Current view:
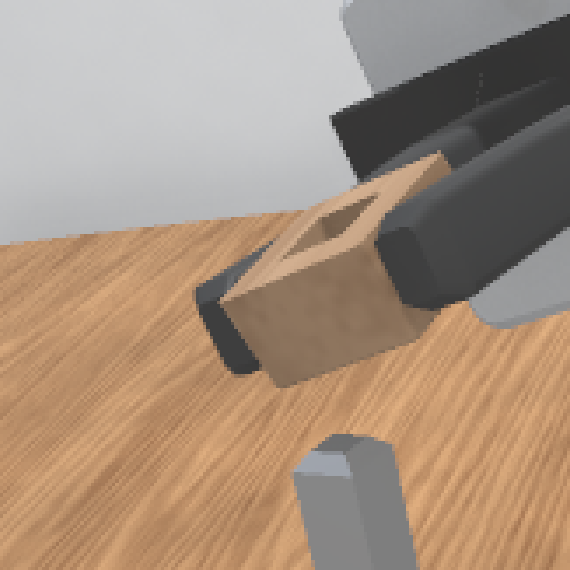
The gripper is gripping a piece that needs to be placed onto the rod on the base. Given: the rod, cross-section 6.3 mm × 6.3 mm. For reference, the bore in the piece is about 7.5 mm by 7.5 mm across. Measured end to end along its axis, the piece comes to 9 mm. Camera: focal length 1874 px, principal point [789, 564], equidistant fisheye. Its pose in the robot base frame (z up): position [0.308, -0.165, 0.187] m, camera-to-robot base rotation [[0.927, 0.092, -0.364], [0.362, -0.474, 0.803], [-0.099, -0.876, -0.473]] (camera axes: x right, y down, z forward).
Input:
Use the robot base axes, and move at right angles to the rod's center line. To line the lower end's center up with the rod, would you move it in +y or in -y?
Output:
-y
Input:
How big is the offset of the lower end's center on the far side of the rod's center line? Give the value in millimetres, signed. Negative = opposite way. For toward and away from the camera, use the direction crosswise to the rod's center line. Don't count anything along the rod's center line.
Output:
7.1
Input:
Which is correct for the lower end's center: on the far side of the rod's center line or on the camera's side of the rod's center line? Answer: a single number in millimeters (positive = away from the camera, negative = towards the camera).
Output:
7.1
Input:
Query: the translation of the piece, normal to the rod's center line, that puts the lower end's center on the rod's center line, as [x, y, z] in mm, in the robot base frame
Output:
[-0.6, -9.5, 0.0]
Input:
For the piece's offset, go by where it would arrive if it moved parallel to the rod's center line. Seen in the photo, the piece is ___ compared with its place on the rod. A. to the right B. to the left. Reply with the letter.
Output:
A
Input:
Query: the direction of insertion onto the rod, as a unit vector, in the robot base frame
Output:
[0.00, 0.00, -1.00]
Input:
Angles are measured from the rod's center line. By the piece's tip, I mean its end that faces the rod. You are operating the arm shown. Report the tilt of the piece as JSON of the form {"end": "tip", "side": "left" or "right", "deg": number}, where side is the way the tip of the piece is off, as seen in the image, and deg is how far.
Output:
{"end": "tip", "side": "right", "deg": 20.9}
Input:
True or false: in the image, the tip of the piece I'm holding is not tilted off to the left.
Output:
True
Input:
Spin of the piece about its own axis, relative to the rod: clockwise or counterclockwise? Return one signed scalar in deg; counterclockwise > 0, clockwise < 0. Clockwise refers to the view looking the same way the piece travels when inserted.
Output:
2.9
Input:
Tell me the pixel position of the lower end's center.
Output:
[387, 315]
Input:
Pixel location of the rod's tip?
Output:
[338, 443]
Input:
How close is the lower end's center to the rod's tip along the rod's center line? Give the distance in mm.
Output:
7.7 mm
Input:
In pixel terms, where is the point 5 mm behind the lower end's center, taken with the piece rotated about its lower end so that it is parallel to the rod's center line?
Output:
[376, 260]
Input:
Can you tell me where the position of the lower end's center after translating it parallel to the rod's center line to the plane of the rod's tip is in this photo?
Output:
[403, 397]
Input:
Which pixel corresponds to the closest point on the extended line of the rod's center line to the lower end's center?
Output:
[320, 358]
